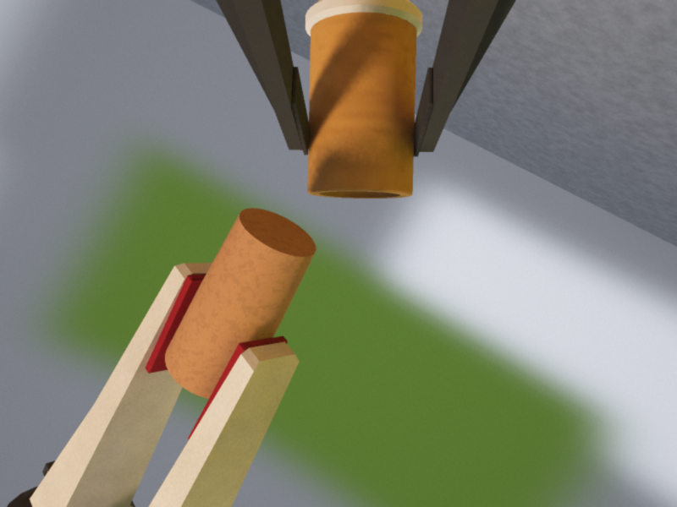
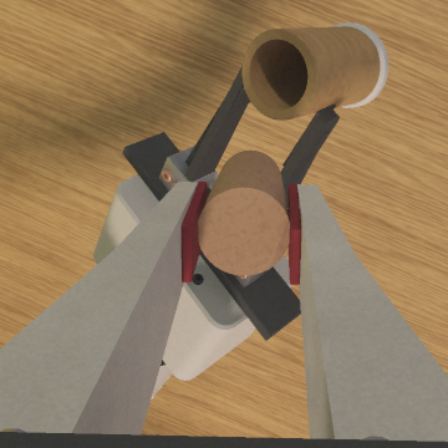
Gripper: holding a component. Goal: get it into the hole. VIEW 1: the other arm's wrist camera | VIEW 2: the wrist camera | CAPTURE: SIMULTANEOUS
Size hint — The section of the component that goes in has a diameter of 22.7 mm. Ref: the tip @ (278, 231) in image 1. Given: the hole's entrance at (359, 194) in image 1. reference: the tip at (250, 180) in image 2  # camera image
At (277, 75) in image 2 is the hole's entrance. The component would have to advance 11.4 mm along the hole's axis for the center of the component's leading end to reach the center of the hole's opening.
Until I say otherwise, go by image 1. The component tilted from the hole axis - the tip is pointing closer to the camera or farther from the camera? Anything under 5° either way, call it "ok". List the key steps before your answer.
If it were straight, the component would be seen about 90° from end-on
It's seen about 113° from end-on
Its back end leans 113 - 90 = 23° farther from the camera, so its tip points closer to the camera
Answer: Closer

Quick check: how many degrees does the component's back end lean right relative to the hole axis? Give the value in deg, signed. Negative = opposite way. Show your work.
Tip at (278, 231)
30 mm back along its center line: (230, 324)
If it were straight, that would be at (276, 354)
The difference has a component of 52.1 px left
At about 3.97 px/mm, that's 52.1 / 3.97 = 13.1 mm
Its back end leans asin(13.1 / 30) = 26° that way, so its tip points right
Answer: -26

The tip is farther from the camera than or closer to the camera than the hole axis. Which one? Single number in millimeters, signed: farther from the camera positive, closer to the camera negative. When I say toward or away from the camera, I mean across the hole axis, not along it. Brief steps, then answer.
Image 1: tip at (278, 231), hole at (359, 194)
Image 2: tip at (250, 180), hole at (277, 75)
Let g be the gap along the axis, d the offset away from image 1's camera, and s the offset to the right in image 1
s ≈ -21.3 mm
In image 1 it looks 9.2 mm out along the axis: 1.0 g + 0.08 d + 0.01 s = 9.2
In image 2 it looks 13.3 mm out along the axis: 0.57 g - 0.65 d + 0.49 s = 13.3
Solving: g = 11.5 mm, d = -26.4 mm
Answer: -26.4
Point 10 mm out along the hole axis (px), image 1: (359, 229)
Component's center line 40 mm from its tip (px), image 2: (244, 224)
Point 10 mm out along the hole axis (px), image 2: (259, 77)
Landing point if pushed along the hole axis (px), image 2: (270, 172)
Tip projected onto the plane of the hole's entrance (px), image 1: (279, 184)

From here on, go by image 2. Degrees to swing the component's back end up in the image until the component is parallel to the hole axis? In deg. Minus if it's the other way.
12

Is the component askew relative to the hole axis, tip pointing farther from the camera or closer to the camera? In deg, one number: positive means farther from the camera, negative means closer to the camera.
33

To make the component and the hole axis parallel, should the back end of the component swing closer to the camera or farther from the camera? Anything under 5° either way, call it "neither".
Farther
